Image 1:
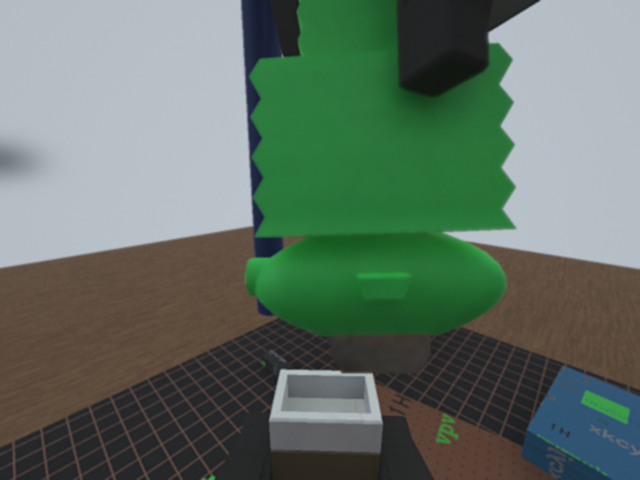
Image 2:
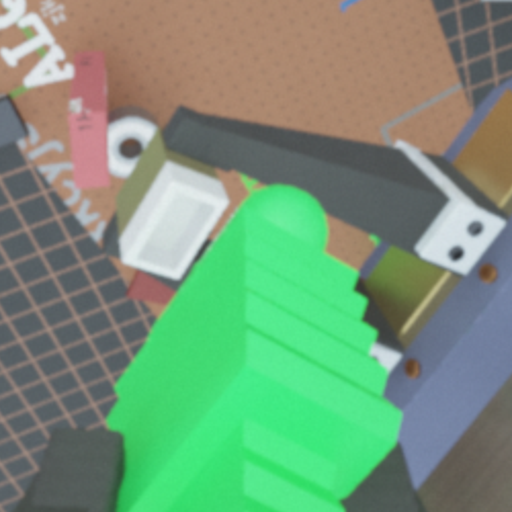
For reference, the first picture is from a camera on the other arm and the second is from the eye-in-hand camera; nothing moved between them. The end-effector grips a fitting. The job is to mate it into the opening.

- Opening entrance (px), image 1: [325, 392]
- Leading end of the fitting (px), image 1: [377, 364]
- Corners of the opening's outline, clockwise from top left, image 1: [287, 374], [365, 376], [371, 413], [280, 411]
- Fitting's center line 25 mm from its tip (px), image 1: [373, 225]
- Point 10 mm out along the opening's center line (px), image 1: [326, 352]
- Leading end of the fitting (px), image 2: [233, 242]
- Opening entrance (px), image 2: [176, 232]
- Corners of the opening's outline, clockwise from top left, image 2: [176, 192], [217, 206], [175, 271], [135, 259]
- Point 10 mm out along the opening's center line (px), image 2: [184, 266]
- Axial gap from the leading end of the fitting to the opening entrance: 12 mm
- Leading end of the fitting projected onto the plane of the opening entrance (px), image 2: [219, 205]
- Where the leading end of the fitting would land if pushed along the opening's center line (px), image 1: [373, 415]
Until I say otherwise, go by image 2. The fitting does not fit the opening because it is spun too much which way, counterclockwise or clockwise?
clockwise
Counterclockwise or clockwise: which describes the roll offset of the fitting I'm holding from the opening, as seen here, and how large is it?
Clockwise, 2°.
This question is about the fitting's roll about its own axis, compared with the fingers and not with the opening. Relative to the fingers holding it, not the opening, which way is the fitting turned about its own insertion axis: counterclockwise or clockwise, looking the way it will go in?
Clockwise
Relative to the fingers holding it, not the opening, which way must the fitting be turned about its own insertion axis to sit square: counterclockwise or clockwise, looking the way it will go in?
Counterclockwise
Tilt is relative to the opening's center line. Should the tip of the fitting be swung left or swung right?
It should be swung left.
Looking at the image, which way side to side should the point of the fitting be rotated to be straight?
Left
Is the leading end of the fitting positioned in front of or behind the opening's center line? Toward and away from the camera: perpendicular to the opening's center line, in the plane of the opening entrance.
In front
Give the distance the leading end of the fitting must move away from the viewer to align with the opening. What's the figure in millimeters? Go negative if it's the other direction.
+3
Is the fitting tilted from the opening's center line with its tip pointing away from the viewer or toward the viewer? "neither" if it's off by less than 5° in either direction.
Away
